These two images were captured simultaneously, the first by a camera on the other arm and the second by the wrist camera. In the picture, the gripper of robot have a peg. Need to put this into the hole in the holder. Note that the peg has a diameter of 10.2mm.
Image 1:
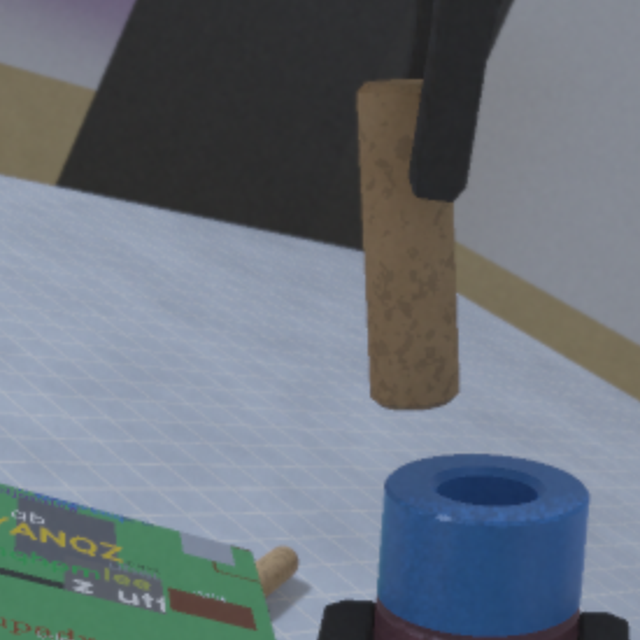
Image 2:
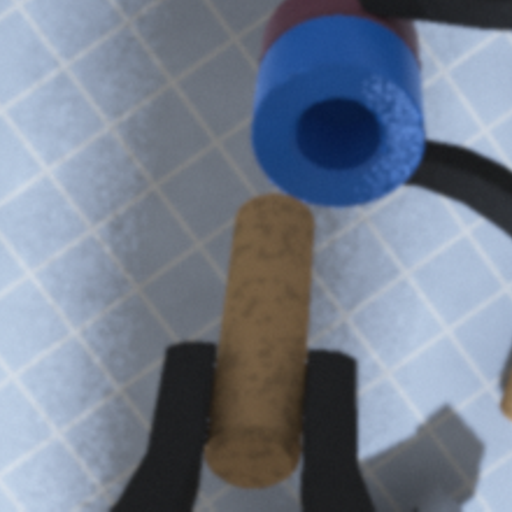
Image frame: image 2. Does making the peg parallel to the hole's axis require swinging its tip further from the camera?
Yes

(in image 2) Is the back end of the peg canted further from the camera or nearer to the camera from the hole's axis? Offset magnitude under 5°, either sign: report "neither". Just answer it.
Further

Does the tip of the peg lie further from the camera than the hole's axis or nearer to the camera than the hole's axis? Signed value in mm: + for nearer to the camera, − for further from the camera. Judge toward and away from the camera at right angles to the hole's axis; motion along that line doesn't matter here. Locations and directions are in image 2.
-7.5

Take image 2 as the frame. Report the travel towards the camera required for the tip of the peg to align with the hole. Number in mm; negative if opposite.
7.5
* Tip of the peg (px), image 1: x=415, y=400
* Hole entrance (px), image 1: x=487, y=485
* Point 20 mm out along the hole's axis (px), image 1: x=501, y=310
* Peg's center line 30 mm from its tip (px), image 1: x=405, y=140
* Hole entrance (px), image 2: x=338, y=138
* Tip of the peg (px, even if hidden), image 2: x=275, y=218
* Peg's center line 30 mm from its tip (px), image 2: x=256, y=412
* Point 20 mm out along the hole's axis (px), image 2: x=335, y=235
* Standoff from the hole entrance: 7.6 mm
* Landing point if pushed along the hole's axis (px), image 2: x=278, y=182
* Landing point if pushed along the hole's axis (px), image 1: x=410, y=464

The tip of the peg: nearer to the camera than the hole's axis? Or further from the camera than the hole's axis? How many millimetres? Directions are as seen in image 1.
Further, 5.7 mm
